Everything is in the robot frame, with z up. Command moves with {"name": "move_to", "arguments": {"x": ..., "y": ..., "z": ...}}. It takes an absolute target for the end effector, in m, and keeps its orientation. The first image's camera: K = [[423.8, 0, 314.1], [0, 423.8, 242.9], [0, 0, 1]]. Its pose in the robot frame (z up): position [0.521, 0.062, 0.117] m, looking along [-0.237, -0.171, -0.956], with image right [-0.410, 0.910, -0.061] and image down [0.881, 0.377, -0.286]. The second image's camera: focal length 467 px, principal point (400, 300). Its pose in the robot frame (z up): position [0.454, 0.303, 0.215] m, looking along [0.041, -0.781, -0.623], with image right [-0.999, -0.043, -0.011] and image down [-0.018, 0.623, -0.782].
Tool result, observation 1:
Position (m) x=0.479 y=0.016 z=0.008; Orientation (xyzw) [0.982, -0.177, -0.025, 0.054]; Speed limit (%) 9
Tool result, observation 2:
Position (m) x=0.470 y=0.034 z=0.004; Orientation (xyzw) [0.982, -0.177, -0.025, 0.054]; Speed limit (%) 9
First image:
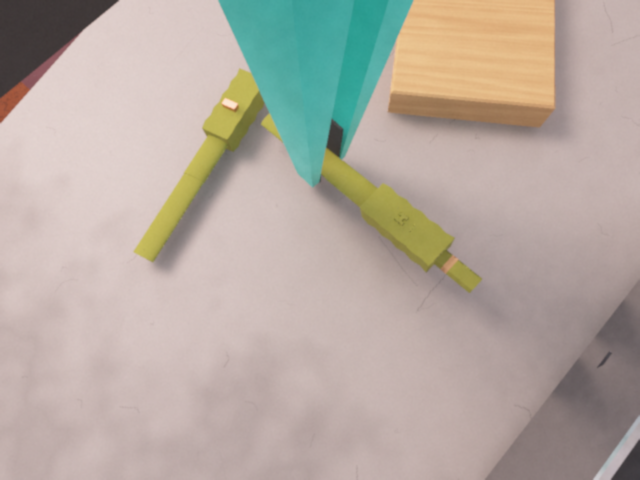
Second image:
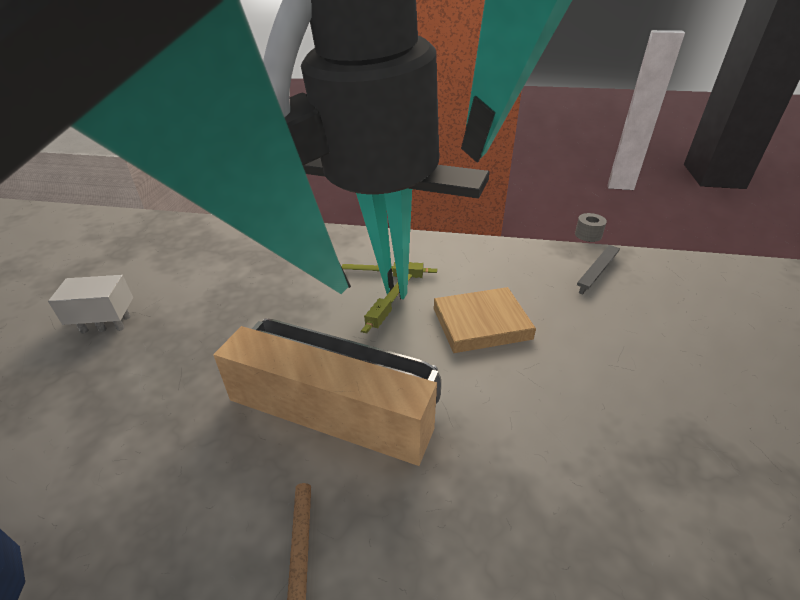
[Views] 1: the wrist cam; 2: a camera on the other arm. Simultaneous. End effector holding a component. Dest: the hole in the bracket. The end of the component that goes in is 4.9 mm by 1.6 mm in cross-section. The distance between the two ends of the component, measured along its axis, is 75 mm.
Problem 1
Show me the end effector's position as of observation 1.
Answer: x=0.479 y=0.016 z=0.008

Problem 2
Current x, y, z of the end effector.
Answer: x=0.470 y=0.034 z=0.004
